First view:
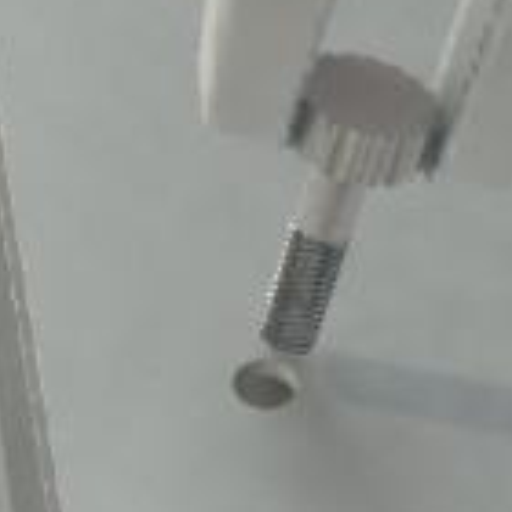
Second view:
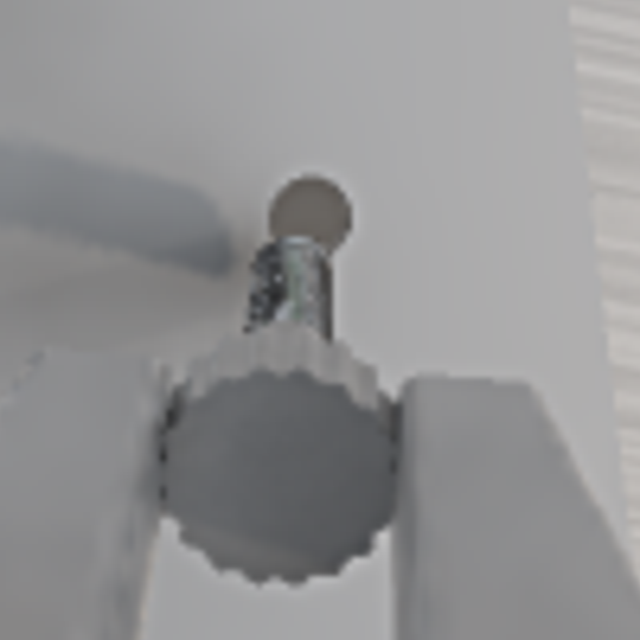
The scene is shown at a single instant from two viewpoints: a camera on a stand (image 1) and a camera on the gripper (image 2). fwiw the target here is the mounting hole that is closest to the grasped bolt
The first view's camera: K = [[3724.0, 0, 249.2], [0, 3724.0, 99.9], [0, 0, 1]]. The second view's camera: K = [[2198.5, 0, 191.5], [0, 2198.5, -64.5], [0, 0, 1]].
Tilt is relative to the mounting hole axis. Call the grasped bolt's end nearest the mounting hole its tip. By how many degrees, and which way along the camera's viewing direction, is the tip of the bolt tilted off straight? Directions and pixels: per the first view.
14° toward the camera

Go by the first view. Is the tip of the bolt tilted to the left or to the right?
The tip is tilted to the left.

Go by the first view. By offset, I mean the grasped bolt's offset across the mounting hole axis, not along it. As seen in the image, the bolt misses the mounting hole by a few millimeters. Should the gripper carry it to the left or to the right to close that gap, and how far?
To the left, 1 mm

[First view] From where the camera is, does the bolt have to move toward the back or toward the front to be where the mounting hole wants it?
front
